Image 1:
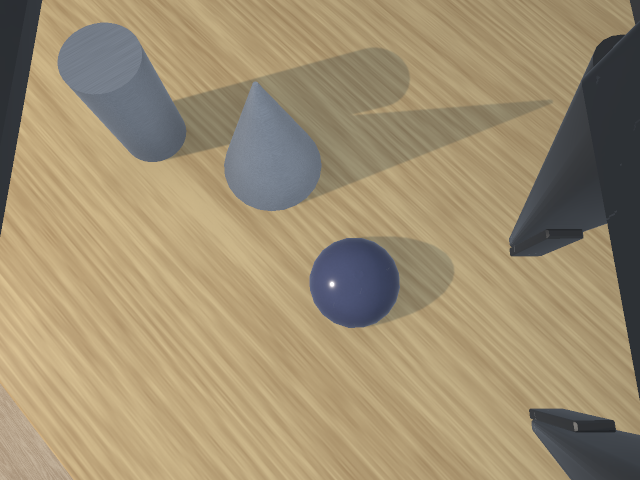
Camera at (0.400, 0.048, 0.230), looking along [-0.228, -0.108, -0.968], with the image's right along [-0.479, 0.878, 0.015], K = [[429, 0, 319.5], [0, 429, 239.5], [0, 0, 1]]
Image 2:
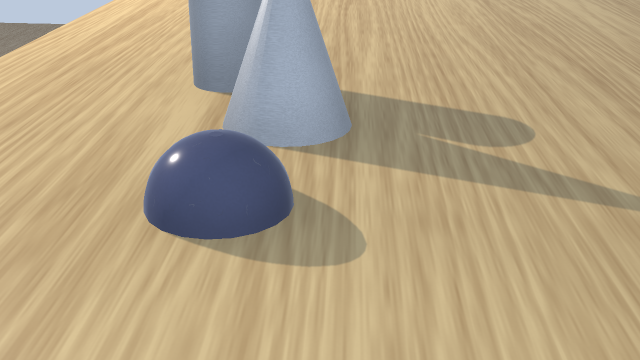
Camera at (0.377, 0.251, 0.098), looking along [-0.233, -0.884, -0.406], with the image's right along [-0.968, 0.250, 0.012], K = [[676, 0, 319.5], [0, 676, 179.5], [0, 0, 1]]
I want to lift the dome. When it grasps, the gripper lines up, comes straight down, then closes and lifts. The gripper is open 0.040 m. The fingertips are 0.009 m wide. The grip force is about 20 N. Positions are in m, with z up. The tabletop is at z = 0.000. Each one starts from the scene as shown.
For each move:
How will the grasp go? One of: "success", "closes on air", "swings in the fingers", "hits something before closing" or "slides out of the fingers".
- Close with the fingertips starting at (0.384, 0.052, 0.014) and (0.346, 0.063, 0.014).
hits something before closing
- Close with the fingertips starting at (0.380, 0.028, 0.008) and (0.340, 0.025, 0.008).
slides out of the fingers
